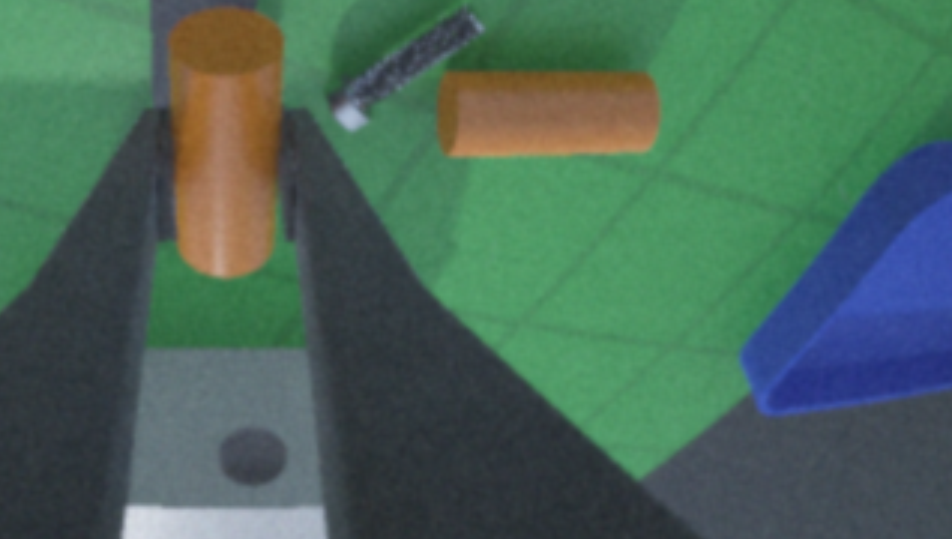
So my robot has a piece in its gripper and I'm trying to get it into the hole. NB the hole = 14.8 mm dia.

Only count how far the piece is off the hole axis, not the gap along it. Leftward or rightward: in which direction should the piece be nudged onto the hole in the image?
Rightward
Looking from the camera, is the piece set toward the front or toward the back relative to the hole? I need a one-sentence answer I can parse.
It is set toward the front.
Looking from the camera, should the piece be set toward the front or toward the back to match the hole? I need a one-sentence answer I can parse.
It should be set toward the back.
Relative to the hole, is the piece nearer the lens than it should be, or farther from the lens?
Nearer
